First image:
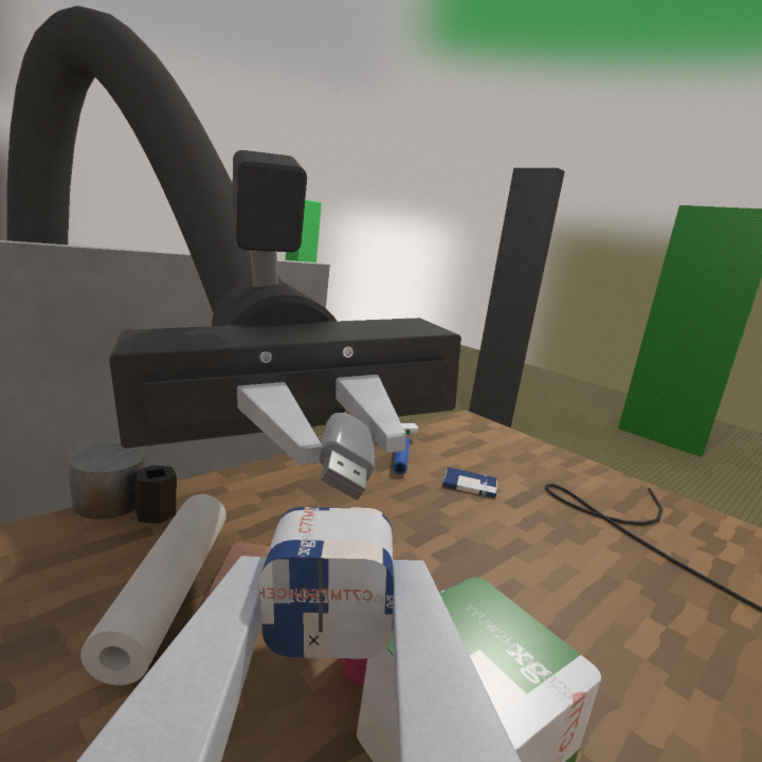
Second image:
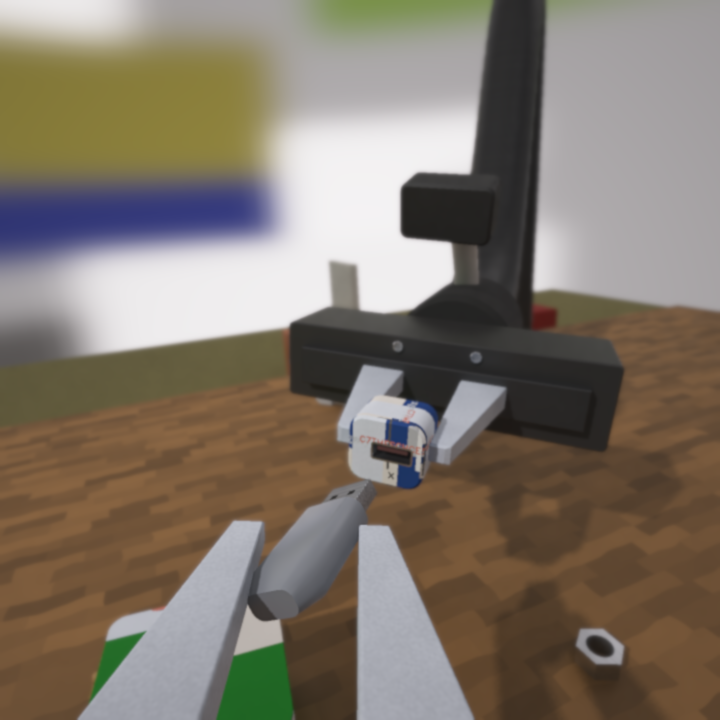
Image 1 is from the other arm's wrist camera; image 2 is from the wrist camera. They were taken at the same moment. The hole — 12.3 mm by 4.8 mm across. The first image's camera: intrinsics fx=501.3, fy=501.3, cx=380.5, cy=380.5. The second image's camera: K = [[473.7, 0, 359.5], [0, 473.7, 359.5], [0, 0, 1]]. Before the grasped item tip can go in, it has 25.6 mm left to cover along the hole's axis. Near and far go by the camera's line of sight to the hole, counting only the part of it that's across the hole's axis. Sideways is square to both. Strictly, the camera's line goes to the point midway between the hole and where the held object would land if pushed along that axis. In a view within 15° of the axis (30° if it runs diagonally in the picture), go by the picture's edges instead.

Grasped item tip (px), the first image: (342, 484)
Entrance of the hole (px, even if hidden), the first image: (325, 548)
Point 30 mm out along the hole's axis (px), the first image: (336, 482)
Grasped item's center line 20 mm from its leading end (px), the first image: (347, 451)
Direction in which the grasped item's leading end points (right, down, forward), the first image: [0.00, 0.31, -0.95]
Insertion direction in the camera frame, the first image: [0.00, 0.29, -0.96]
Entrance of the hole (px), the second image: (391, 454)
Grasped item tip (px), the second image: (354, 491)
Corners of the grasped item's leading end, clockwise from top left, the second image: (332, 489), (370, 477), (378, 493), (340, 503)
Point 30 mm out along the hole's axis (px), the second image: (355, 509)
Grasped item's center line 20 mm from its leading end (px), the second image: (321, 537)
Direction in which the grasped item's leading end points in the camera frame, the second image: [0.36, -0.26, 0.90]
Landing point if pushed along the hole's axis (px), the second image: (385, 447)
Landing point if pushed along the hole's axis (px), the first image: (334, 541)
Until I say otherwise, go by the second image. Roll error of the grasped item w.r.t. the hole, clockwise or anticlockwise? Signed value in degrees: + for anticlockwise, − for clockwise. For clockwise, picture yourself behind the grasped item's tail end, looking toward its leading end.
31
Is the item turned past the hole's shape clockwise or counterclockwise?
counterclockwise
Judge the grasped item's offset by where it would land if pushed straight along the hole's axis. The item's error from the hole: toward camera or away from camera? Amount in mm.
Toward camera, 1 mm.
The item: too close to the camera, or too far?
Too close
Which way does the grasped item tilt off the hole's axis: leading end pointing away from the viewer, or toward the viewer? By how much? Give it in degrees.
1 degree away
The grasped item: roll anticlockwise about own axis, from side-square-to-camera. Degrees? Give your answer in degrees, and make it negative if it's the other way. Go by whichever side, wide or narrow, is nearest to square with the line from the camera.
-31
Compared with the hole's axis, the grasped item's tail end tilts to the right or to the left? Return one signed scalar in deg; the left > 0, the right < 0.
1
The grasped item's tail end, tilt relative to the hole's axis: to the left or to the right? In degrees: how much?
1 degree left
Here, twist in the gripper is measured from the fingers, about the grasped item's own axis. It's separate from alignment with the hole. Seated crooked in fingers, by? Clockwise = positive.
-30°
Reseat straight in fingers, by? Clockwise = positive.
+30°
